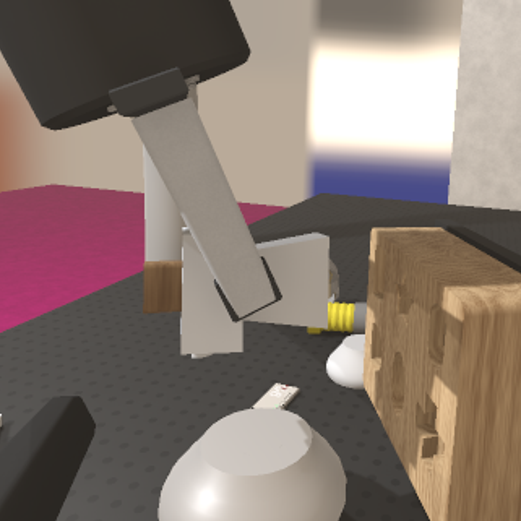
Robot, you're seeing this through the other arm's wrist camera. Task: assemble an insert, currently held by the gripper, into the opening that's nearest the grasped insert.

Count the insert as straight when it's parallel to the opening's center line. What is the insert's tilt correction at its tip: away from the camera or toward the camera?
The tip needs 4.2° toward the camera.
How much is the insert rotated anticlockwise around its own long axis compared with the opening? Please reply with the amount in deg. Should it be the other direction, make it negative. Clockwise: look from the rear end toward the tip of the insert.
8.8
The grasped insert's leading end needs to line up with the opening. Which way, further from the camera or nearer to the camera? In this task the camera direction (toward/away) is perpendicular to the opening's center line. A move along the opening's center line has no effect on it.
nearer
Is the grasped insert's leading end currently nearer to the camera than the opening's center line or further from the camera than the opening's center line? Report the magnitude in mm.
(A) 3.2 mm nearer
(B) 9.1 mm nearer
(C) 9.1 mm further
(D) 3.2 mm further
D
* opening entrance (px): (403, 300)
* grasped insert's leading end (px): (336, 277)
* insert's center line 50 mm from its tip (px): (203, 284)
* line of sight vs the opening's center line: 70.9 degrees
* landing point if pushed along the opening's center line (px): (399, 275)
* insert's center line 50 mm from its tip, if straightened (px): (203, 282)
